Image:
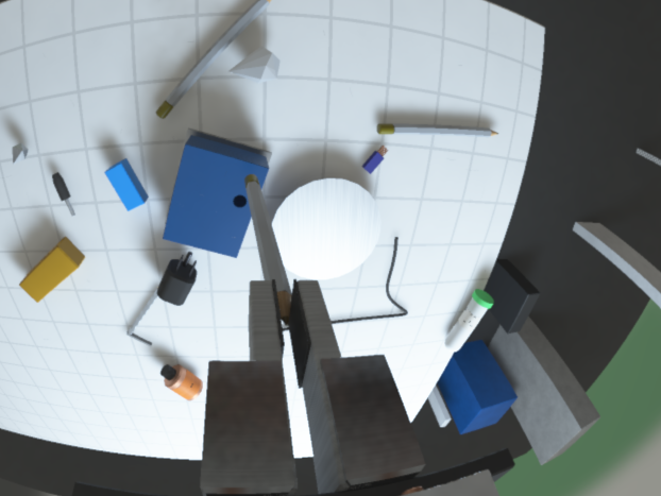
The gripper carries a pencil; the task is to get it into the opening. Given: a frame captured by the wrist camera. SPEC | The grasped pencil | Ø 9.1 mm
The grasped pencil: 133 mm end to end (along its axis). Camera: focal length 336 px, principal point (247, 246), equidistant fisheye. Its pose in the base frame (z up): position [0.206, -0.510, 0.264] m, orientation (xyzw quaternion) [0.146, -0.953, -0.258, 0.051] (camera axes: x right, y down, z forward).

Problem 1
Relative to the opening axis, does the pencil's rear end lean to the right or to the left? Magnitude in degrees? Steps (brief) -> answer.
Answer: Leading end at (251, 179)
50 mm back along its center line: (259, 213)
If it were straight, that would be at (254, 210)
The difference has a component of 5.3 px to the right
At about 1.88 px/mm, that's 5.3 / 1.88 = 2.8 mm
Its rear end leans asin(2.8 / 50) = 3° that way, so its leading end points to the left
Answer: right, 3 deg

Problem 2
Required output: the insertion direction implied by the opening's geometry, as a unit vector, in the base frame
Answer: [0.00, 0.00, -1.00]

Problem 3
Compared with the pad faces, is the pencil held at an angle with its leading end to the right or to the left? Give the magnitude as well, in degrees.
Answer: left, 3 deg

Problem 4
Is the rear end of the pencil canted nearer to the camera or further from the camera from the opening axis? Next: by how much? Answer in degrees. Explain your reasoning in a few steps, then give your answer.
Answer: Leading end at (251, 179)
50 mm back along its center line: (259, 213)
If it were straight, that would be at (254, 210)
The difference has a component of 2.6 px further from the camera
At about 1.7 px/mm, that's 2.6 / 1.7 = 1.5 mm
Its rear end leans asin(1.5 / 50) = 2° that way, so its leading end points nearer to the camera
Answer: further, 2 deg

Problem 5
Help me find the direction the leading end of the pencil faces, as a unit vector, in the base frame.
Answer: [0.06, -0.01, -1.00]

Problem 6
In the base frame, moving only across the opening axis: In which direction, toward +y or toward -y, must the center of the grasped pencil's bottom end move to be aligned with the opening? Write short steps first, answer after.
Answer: Move to the right ≈ -8.5 mm, along [-0.94, -0.34, 0.00]
Move further from the camera ≈ 21.5 mm, along [-0.34, 0.94, 0.00]
y: -8.5 × -0.34 + 21.5 × 0.94 = 23.1 mm
Answer: +y

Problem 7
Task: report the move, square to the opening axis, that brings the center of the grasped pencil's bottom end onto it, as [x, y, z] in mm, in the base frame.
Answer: [0.6, 23.1, 0.0]

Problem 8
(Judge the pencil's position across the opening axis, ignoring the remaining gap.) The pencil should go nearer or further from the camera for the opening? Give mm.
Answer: Further, 21.5 mm.

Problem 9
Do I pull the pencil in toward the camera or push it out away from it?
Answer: Push it out away from the camera, 21.5 mm.

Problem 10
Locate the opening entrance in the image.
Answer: (239, 201)

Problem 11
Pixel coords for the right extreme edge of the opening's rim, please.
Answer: (246, 201)

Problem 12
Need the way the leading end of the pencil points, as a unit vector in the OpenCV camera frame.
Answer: [-0.08, -0.53, 0.84]

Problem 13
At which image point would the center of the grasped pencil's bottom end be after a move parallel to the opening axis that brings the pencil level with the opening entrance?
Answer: (250, 173)

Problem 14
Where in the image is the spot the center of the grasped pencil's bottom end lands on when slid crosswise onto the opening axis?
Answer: (239, 209)
